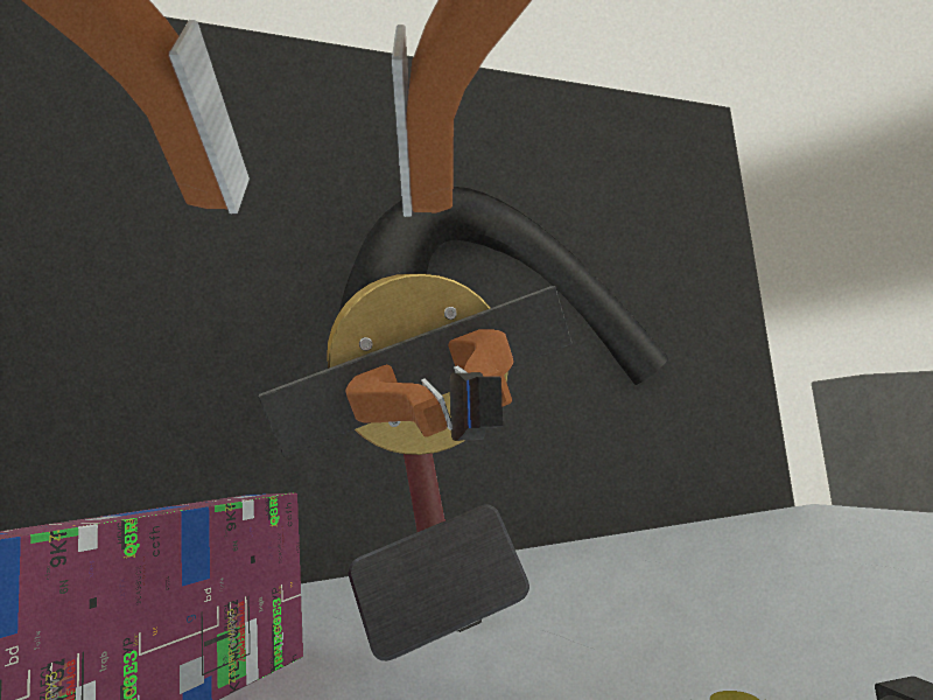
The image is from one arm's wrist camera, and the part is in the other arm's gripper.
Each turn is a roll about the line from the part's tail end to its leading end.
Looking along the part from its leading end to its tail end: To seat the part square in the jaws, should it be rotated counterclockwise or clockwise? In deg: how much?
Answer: Counterclockwise, 20°
